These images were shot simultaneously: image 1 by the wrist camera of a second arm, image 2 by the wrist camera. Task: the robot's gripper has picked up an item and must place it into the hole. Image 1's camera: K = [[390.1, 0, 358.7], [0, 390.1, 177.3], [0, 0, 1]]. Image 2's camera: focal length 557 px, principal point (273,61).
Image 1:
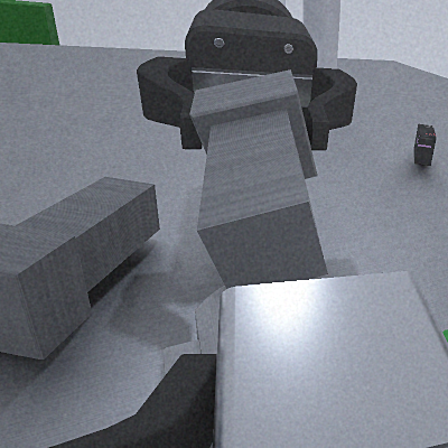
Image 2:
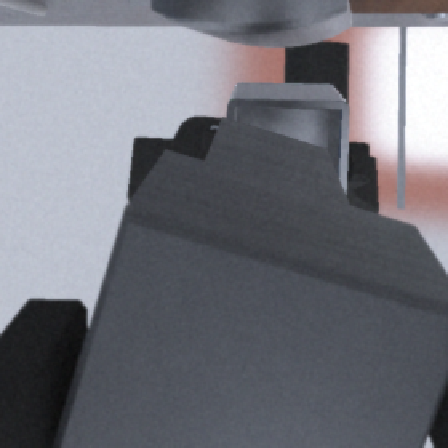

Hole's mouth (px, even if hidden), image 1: (317,338)
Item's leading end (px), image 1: (268,254)
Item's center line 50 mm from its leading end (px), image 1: (260,161)
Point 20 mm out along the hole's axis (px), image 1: (304,271)
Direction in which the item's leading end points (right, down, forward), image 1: [0.25, 0.54, -0.80]
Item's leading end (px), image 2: (258,183)
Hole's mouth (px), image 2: (287,160)
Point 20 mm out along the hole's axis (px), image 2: (289,179)
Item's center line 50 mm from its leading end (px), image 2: (254,275)
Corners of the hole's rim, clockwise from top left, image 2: (236,107), (340,110), (336,211), (234,208)
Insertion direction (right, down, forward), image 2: [-0.01, -0.10, 0.99]
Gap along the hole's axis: 29 mm
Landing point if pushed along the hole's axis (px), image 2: (259,153)
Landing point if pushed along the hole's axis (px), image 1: (276,349)
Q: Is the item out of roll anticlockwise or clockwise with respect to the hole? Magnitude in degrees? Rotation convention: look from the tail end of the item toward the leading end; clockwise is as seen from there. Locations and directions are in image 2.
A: Clockwise, 16°
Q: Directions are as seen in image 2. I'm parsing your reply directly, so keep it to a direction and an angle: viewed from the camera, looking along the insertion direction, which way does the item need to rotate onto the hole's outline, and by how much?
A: counterclockwise 16°
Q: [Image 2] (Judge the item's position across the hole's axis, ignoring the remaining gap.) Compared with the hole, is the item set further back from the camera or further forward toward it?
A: Further forward
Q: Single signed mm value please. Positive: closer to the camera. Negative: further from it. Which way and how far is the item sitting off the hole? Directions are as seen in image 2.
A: 2
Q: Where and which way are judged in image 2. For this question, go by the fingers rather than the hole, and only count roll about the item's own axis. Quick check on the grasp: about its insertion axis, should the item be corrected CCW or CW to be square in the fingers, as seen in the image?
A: CCW
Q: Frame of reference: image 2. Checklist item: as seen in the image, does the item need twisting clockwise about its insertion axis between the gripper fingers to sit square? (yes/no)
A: No
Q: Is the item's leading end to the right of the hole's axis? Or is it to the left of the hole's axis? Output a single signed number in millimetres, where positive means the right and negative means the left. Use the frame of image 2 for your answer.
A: -8
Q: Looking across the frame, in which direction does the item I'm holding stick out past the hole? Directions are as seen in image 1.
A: To the left.
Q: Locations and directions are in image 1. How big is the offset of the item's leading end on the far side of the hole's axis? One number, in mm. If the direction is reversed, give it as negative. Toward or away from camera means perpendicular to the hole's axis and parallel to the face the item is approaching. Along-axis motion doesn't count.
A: +1
